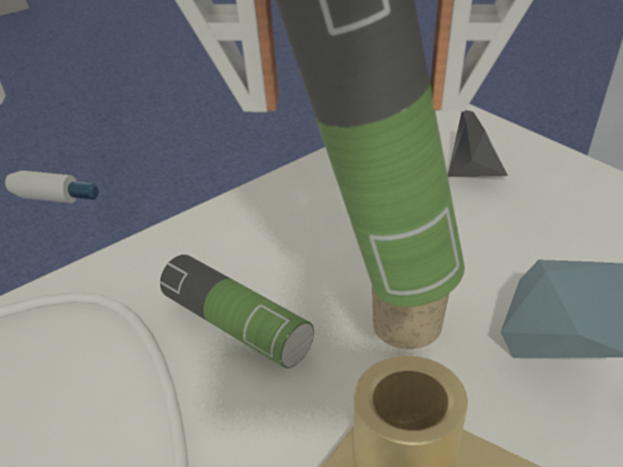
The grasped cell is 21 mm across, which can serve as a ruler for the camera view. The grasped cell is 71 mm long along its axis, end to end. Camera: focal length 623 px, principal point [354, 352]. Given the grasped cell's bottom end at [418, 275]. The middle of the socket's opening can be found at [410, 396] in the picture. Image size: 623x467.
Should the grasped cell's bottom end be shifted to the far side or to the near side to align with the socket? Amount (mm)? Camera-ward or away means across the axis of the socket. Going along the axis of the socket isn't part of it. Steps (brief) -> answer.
Tip at [418, 275], socket at [410, 396]
Gap along the axis ≈ 47.4 mm
Pushed straight in, it lands at [405, 405]
Its miss has a component of 9.9 px to the near side
Scale that way ≈ 2.79 px/mm
Offset = 9.9 / 2.79 = 3.5 mm
Answer: 3.5 mm to the far side

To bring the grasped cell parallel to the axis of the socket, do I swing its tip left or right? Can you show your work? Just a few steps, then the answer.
Tip at [418, 275]
50 mm back along its center line: [359, 52]
If it were straight, that would be at [440, 41]
The difference has a component of 80.0 px left
At about 6.02 px/mm, that's 80.0 / 6.02 = 13.3 mm
Its tail end leans asin(13.3 / 50) = 15° that way, so its tip points right
Answer: Left

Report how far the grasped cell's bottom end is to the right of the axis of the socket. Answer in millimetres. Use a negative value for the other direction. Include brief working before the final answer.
Tip at [418, 275], socket at [410, 396]
Gap along the axis ≈ 47.4 mm
Pushed straight in, it lands at [405, 405]
Its miss has a component of 4.5 px left
Scale that way ≈ 3.57 px/mm
Offset = 4.5 / 3.57 = 1.3 mm
Answer: -1.3
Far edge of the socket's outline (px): [413, 368]
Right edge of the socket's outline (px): [449, 400]
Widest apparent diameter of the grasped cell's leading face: 94 px
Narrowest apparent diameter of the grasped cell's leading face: 60 px
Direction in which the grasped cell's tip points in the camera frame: [0.27, 0.66, 0.70]
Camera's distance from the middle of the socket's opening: 17.8 cm
